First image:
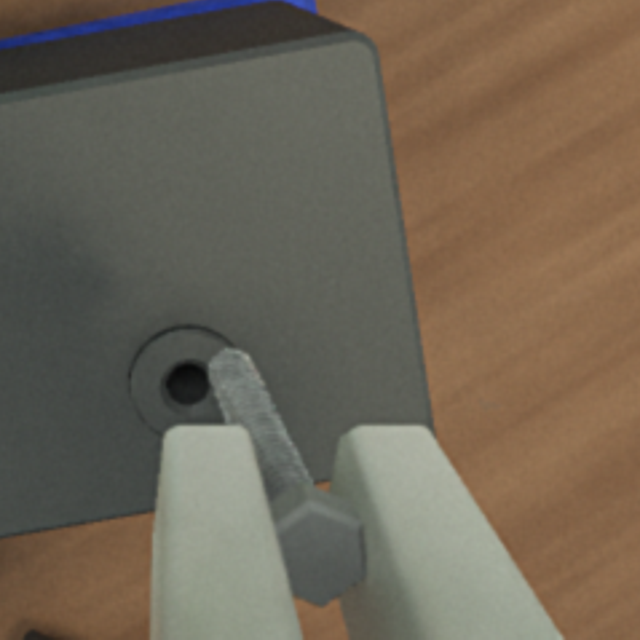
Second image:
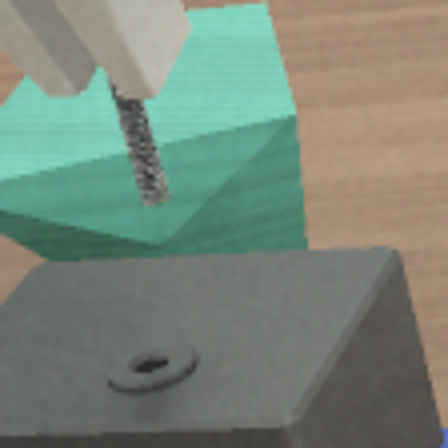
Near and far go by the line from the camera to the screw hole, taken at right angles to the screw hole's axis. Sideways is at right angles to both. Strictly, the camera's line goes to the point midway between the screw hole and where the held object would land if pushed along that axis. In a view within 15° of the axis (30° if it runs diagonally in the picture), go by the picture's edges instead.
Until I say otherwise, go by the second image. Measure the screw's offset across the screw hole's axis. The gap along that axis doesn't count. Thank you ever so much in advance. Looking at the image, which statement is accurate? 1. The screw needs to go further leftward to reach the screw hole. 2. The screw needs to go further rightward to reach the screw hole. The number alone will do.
1
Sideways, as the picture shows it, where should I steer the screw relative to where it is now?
Further left
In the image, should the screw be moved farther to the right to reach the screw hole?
No
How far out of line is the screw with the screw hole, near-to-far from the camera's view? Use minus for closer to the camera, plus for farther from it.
+8.1 mm
